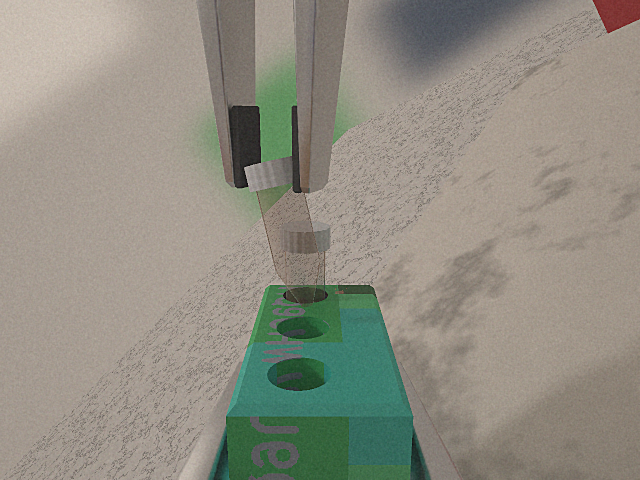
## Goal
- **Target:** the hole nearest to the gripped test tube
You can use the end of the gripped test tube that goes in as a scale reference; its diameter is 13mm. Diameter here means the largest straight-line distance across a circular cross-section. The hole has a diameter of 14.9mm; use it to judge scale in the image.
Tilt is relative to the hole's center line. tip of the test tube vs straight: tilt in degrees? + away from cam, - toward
-7°

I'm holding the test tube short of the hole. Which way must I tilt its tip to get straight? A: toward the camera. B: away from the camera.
B

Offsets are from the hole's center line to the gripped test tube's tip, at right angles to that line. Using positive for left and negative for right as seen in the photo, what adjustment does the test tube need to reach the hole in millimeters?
+1 mm

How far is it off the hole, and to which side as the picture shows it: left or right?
1 mm to the right

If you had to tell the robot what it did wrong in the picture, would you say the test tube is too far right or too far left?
I'd say it's too far right.

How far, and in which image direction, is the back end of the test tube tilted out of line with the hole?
13° to the left

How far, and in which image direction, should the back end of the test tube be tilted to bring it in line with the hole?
13° to the right

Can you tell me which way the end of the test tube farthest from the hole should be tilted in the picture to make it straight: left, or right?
Right

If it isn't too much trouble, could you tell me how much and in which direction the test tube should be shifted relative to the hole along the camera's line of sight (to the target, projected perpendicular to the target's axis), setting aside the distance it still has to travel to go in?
3 mm toward the camera

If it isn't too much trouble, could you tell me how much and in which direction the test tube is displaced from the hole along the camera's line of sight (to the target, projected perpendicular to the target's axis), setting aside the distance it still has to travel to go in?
3 mm away from the camera

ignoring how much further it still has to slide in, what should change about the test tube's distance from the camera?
make it closer
